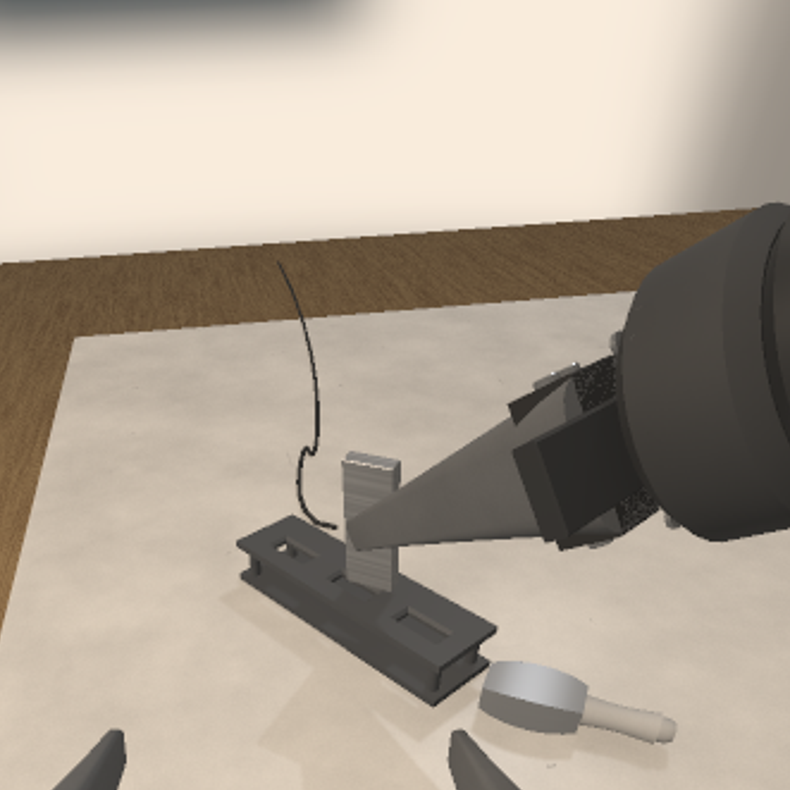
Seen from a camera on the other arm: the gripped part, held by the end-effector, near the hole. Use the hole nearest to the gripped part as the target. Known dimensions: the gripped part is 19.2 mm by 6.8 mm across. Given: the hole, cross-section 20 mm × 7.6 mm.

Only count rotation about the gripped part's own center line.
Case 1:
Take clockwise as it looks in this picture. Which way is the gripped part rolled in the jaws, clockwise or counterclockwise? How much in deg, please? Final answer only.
Counterclockwise, 18.4°

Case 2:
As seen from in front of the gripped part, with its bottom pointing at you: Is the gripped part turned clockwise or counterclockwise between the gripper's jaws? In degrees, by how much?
Clockwise, 18.4°

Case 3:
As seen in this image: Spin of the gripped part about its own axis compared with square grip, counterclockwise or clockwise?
Counterclockwise

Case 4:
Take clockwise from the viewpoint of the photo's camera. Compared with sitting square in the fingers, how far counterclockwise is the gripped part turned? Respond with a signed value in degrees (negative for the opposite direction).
+18.4
